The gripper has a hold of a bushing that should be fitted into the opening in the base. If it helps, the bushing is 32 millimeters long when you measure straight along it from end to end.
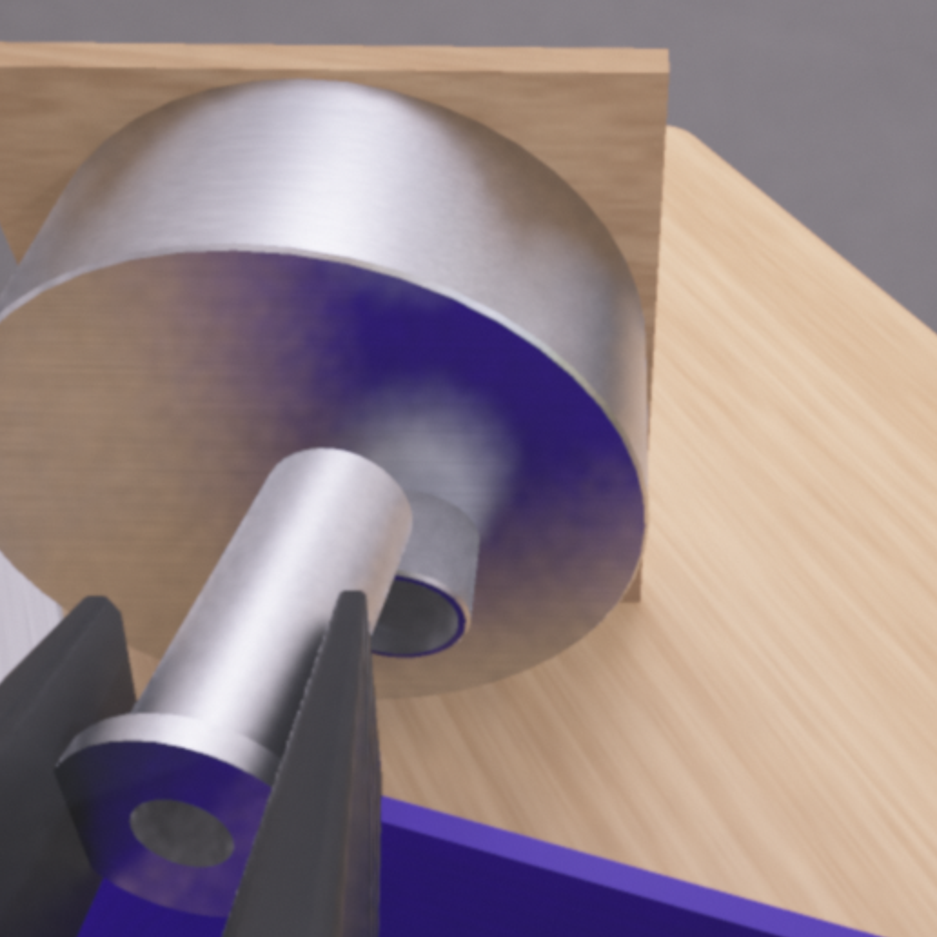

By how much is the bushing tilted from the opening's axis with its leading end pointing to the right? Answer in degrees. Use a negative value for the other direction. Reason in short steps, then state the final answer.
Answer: Leading end at (338, 510)
30 mm back along its center line: (197, 803)
If it were straight, that would be at (260, 853)
The difference has a component of 68.4 px to the left
At about 15.66 px/mm, that's 68.4 / 15.66 = 4.4 mm
Its rear end leans asin(4.4 / 30) = 8° that way, so its leading end points to the right
=> 8
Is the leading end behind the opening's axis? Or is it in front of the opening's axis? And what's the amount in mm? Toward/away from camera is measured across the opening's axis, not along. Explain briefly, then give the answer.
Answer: Leading end at (338, 510), opening at (393, 618)
Gap along the axis ≈ 10.1 mm
Pushed straight in, it lands at (357, 425)
Its miss has a component of 182.2 px toward the viewer
Scale that way ≈ 6.14 px/mm
Offset = 182.2 / 6.14 = 29.7 mm
=> 29.7 mm in front
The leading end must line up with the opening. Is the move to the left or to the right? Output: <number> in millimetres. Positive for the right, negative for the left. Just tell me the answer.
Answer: 7.1
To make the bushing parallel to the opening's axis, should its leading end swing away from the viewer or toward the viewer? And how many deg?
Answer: 9° toward
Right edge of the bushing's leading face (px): (411, 530)
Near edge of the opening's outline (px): (402, 580)
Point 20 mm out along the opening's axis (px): (365, 787)
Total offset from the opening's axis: 30.5 mm
